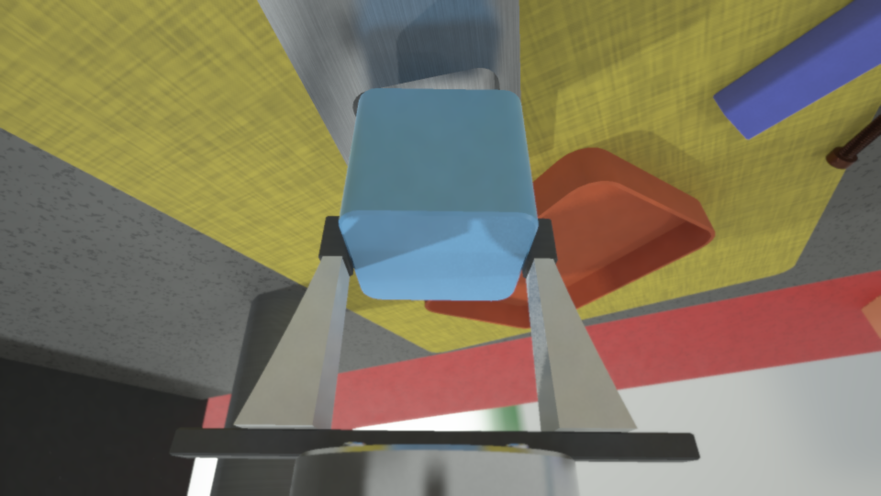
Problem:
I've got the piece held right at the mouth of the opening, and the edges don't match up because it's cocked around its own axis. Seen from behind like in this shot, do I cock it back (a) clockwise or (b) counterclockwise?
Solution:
b

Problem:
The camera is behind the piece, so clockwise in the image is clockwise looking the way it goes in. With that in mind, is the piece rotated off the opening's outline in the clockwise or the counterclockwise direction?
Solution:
It's rotated off in the clockwise direction.

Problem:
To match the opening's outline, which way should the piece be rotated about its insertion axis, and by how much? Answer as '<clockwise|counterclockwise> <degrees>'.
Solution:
counterclockwise 11

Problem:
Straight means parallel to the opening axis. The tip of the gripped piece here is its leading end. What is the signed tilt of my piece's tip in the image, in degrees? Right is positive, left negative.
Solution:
5°

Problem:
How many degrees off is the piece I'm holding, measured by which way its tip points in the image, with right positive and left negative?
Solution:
5°

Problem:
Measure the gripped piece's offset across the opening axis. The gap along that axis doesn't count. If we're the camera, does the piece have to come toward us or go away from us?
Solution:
away from us

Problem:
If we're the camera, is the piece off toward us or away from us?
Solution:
toward us

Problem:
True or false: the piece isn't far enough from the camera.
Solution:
True

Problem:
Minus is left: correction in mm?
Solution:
-1.3 mm
